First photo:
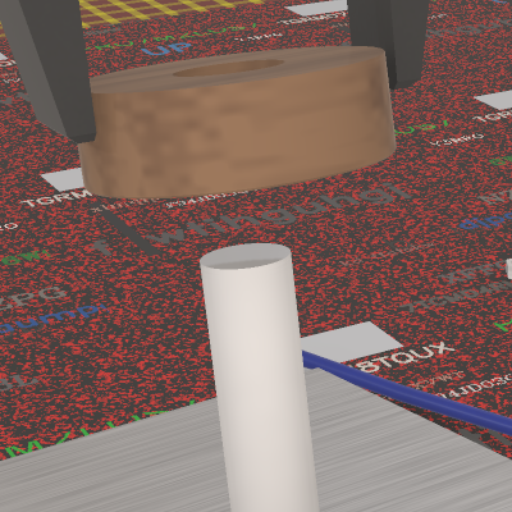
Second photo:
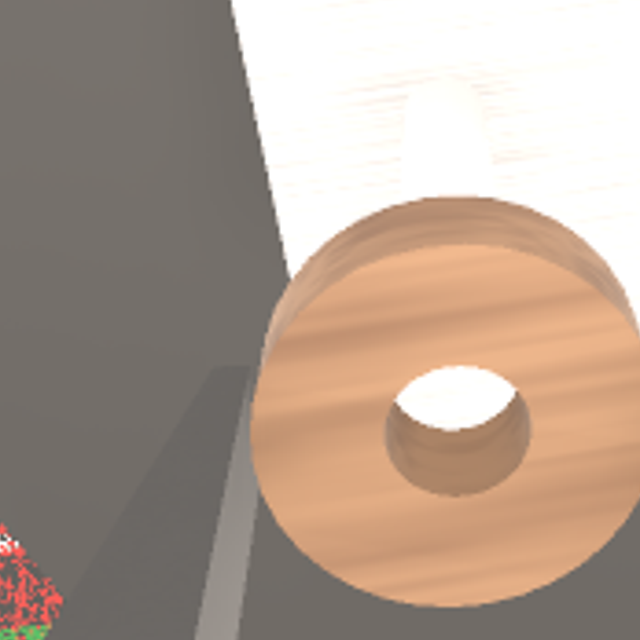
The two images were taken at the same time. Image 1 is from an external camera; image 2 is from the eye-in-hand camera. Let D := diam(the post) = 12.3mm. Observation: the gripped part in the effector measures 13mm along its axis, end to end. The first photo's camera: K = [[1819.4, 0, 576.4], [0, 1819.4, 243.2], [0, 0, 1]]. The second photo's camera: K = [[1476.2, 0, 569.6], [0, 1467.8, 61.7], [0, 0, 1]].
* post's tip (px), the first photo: (245, 255)
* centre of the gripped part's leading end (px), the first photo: (242, 167)
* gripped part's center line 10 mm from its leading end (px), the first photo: (232, 92)
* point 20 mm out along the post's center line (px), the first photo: (228, 112)
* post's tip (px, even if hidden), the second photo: (451, 282)
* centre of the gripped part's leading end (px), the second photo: (454, 369)
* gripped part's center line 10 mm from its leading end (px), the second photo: (457, 416)
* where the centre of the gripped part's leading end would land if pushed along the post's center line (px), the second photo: (451, 307)
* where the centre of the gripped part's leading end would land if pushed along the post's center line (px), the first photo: (253, 261)

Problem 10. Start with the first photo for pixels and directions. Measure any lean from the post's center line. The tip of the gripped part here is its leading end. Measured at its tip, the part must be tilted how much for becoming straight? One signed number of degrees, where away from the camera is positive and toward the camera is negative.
+4°

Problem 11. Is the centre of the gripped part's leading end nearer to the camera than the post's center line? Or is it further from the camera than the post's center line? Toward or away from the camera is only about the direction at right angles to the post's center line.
nearer

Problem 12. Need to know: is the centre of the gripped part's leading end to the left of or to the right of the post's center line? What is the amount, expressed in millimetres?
right, 1.0 mm

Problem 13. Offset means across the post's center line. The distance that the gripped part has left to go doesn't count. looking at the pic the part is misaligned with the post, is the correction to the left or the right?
to the left

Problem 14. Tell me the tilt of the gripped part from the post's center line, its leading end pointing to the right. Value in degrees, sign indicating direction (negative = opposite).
1

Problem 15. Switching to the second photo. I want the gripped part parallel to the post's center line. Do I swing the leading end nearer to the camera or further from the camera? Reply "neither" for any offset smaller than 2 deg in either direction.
nearer

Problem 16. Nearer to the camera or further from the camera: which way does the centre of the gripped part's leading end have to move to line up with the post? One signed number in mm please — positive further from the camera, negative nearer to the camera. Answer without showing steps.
-3.3

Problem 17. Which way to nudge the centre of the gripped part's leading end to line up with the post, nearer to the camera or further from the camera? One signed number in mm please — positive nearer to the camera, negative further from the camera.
3.3
